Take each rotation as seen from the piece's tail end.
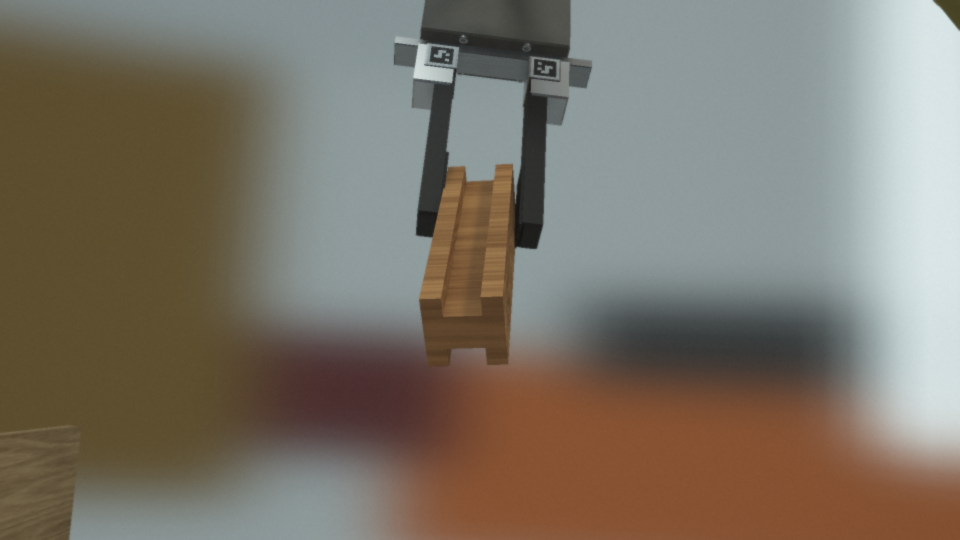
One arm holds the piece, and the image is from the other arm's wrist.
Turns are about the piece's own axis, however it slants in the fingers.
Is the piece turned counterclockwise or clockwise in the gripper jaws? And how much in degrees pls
clockwise, 11.6°
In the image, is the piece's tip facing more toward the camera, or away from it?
toward
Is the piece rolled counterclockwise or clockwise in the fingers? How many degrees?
clockwise, 11.6°
